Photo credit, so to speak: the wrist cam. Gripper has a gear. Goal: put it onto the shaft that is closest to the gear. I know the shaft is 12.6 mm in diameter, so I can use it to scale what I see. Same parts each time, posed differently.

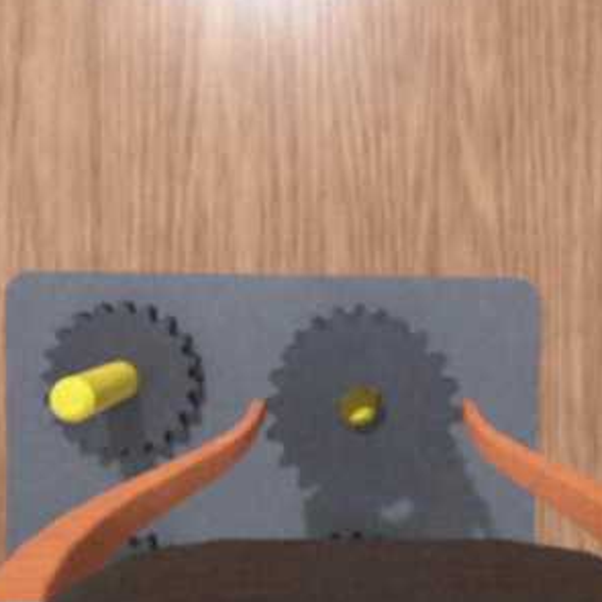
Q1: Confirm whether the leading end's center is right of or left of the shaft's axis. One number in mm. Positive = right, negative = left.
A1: 2.4
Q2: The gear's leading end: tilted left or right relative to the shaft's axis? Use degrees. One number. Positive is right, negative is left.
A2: 1.0
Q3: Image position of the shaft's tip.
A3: (354, 404)
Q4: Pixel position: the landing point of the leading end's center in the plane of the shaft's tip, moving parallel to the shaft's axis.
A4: (363, 406)

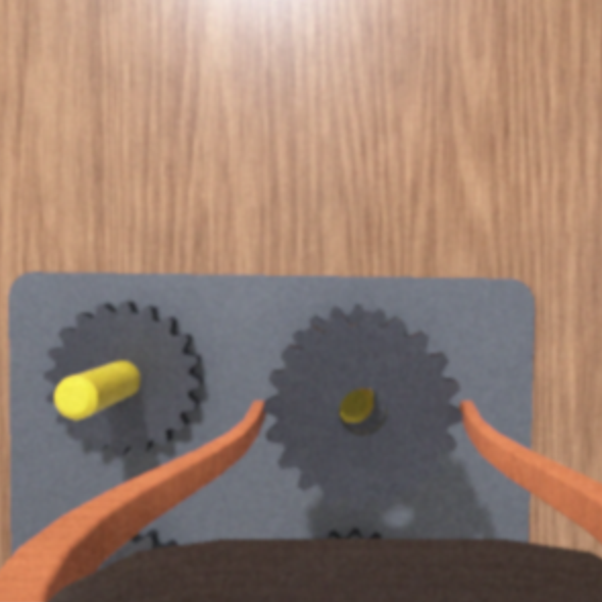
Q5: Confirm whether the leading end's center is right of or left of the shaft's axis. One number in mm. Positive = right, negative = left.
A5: 3.1
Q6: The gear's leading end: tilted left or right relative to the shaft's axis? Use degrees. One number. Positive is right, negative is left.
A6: -0.1
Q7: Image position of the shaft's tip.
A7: (352, 402)
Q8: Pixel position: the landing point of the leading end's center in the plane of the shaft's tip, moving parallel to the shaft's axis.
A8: (363, 403)
